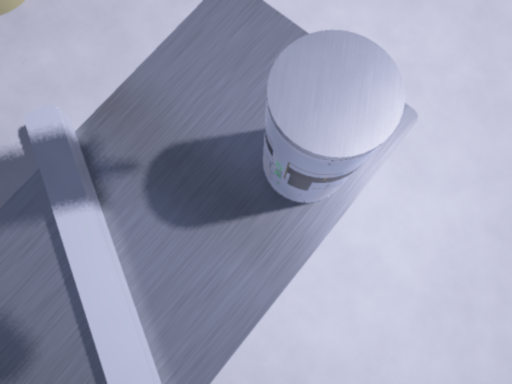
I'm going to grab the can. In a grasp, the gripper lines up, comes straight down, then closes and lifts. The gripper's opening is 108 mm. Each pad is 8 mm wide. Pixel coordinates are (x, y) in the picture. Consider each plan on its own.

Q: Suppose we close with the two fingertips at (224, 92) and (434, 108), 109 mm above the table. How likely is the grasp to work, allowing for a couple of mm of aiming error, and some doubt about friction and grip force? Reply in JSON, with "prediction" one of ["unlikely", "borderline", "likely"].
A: {"prediction": "likely"}

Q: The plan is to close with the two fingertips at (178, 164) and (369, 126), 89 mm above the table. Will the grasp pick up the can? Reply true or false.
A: false

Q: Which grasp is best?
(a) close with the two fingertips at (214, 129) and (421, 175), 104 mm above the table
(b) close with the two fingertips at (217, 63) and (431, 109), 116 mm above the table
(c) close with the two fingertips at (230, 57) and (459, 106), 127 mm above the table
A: (b)
